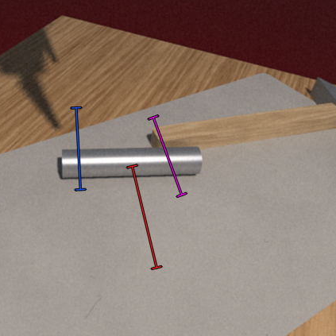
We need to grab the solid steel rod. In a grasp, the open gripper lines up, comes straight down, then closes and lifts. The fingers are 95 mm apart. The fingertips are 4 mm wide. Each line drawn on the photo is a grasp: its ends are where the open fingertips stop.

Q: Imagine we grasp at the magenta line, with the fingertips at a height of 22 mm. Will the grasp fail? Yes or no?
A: Yes
